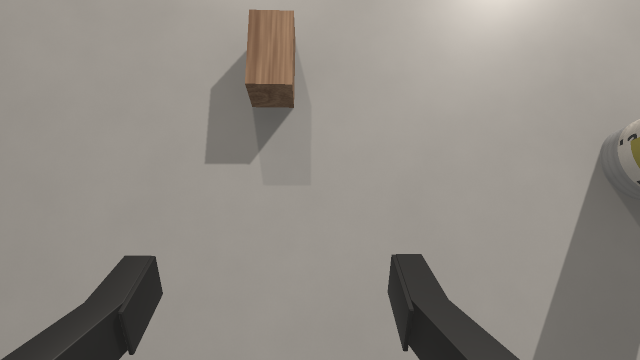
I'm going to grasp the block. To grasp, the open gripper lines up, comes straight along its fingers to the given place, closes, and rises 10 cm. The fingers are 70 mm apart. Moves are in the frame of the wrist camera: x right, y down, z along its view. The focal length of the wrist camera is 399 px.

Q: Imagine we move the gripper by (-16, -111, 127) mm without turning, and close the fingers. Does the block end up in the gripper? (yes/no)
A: yes
